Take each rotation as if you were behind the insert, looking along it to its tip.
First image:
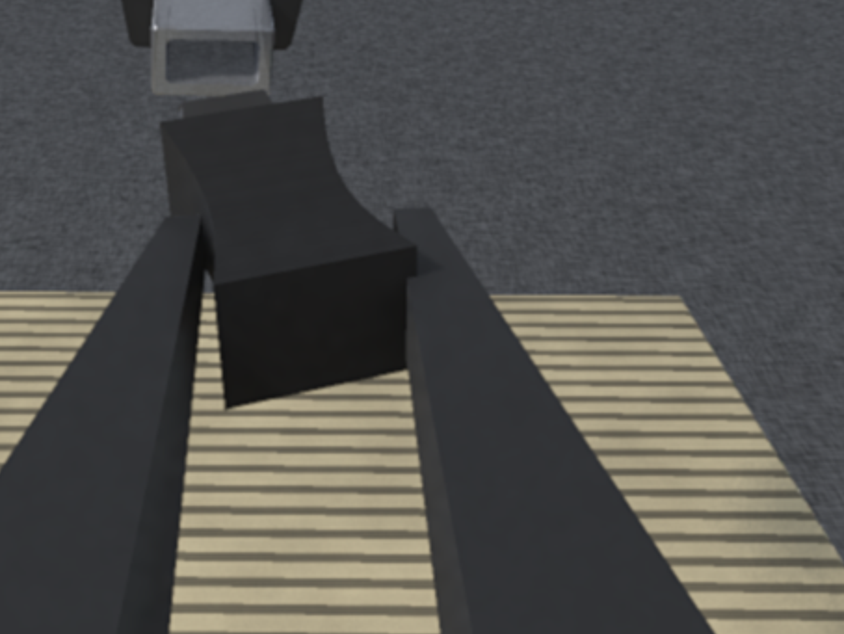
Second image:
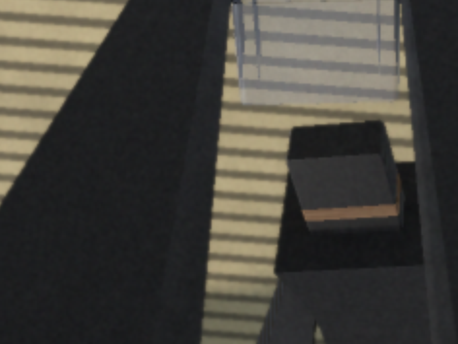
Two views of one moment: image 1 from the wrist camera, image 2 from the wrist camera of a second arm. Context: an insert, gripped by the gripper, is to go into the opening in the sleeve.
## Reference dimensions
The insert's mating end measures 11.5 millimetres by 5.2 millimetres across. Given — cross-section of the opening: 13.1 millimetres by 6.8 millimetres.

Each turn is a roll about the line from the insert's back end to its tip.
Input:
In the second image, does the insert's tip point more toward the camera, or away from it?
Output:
Toward
